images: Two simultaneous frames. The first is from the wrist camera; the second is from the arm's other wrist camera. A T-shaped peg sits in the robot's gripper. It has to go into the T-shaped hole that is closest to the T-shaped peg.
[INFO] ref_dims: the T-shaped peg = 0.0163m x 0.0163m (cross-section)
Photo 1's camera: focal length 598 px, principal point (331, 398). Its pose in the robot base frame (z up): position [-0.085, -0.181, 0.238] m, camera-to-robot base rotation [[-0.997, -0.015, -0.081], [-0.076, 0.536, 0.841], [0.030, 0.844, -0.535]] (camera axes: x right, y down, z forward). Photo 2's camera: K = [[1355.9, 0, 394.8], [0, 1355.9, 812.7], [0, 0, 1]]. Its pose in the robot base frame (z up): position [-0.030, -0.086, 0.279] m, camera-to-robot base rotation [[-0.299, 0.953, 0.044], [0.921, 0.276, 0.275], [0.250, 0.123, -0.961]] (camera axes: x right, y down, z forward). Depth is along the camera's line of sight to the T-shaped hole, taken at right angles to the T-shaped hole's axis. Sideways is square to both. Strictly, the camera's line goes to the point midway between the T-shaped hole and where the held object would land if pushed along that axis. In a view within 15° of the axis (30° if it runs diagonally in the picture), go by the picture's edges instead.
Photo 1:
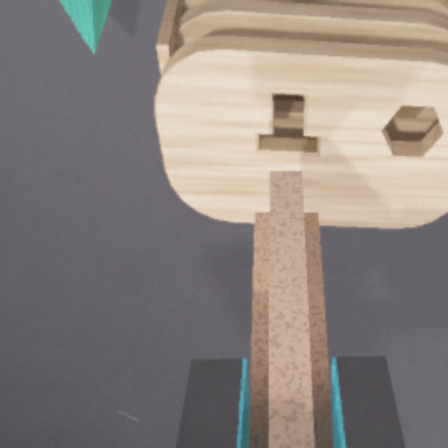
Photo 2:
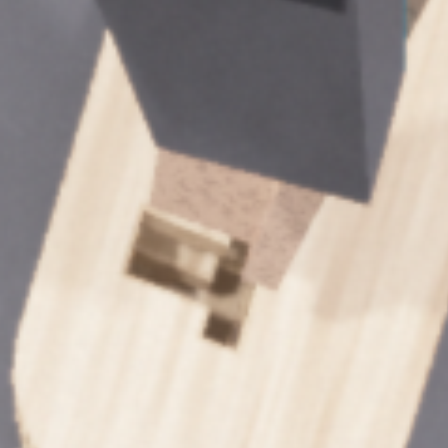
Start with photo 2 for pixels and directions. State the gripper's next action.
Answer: It's lined up and straight, so guide it straight in.
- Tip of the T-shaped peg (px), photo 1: (286, 199)
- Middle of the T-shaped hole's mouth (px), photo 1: (288, 125)
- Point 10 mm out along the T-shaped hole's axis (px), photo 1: (288, 148)
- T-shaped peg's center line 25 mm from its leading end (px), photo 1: (287, 270)
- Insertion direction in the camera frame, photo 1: [-0.03, -0.84, 0.53]
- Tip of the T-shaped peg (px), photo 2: (226, 198)
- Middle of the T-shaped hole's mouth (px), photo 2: (196, 265)
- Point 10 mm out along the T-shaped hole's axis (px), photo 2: (204, 244)
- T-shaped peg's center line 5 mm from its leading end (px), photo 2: (231, 183)
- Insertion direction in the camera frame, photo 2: [-0.25, -0.12, 0.96]
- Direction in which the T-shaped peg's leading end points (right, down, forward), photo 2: [-0.23, -0.09, 0.97]
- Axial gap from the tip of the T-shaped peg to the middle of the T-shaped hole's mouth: 30.3 mm
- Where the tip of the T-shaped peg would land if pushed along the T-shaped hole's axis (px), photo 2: (198, 267)
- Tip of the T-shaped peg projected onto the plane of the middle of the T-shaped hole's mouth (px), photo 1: (287, 126)
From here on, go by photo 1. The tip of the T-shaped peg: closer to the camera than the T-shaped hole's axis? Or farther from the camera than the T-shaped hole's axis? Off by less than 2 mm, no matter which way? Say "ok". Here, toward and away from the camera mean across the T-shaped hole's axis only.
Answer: ok
